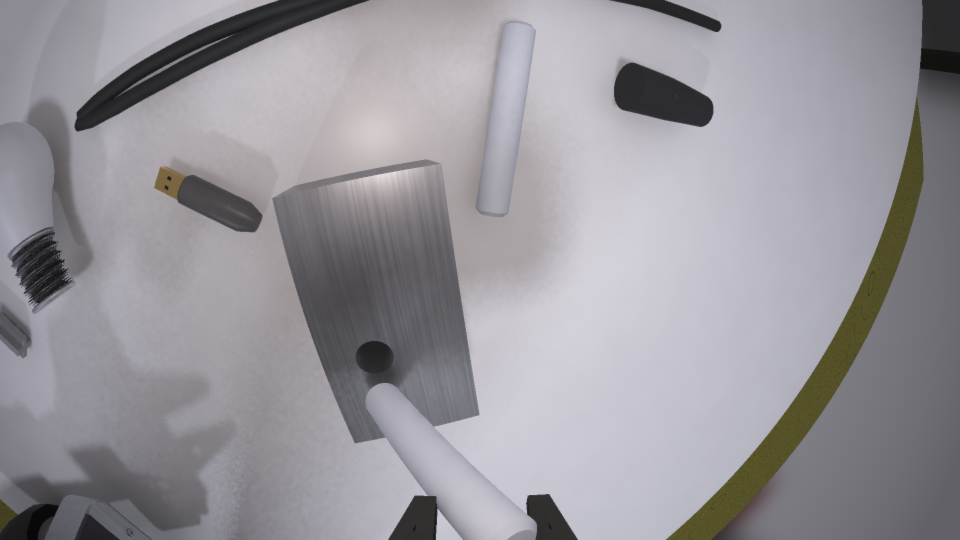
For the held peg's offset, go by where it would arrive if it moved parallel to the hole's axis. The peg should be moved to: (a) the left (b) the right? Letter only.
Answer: a
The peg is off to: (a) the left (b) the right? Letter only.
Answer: b
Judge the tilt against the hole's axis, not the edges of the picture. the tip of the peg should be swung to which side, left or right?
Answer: right
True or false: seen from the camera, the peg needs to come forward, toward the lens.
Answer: True
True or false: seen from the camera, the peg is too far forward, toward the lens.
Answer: False
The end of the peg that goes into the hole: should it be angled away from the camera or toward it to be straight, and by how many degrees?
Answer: Toward the camera, 13°
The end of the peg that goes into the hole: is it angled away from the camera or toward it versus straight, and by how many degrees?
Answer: Away from the camera, 13°
